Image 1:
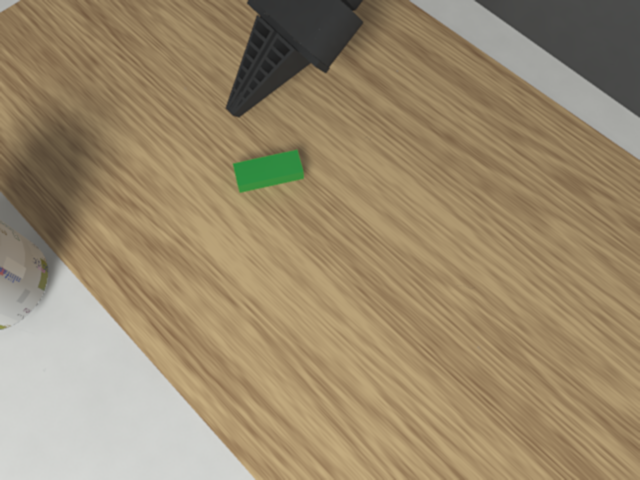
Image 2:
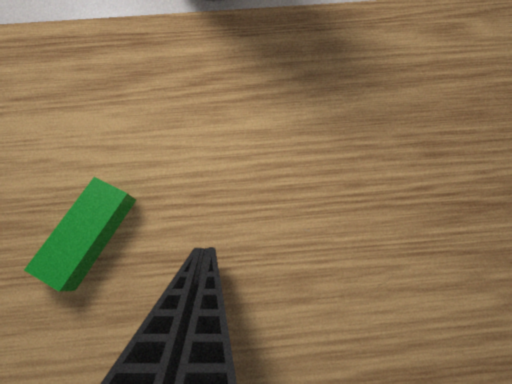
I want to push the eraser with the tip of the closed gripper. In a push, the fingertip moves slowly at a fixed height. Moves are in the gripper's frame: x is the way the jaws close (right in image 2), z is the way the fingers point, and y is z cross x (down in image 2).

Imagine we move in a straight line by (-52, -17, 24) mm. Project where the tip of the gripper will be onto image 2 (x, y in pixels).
(111, 197)

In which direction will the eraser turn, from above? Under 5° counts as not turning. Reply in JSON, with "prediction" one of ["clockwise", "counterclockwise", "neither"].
{"prediction": "counterclockwise"}

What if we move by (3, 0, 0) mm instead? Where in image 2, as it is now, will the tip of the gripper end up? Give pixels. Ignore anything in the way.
(211, 253)

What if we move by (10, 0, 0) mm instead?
(226, 253)
